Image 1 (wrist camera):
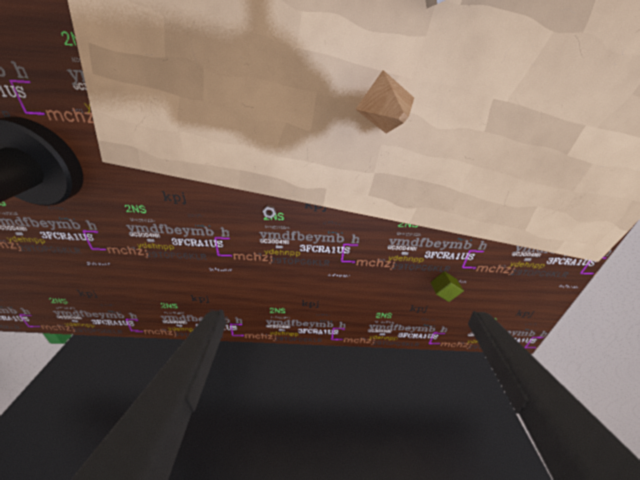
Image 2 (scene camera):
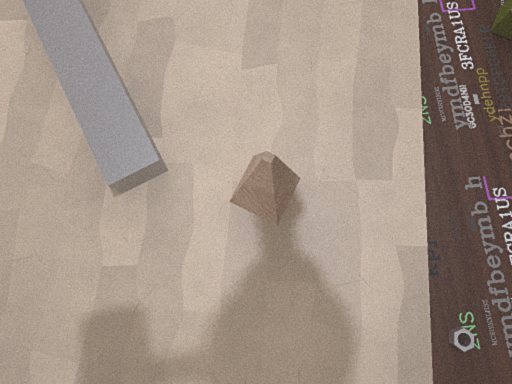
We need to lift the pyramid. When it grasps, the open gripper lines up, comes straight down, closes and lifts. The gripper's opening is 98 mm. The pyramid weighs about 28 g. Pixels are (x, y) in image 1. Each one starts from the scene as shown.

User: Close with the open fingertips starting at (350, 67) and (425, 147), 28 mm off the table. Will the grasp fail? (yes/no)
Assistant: no

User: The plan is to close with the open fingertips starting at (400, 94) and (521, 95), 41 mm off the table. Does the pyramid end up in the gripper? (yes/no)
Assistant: no

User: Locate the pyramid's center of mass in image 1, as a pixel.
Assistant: (389, 106)

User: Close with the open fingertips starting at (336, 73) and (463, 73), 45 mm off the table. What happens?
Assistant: The fingers miss it, and close on air.

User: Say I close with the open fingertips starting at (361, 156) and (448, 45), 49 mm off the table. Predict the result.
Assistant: It's held firmly, and lifts cleanly.

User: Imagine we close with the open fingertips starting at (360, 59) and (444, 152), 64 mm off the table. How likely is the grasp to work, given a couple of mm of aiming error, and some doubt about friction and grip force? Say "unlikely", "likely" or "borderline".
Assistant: likely

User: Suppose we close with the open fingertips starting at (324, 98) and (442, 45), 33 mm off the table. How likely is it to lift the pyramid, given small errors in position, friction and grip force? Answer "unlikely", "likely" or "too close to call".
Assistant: unlikely
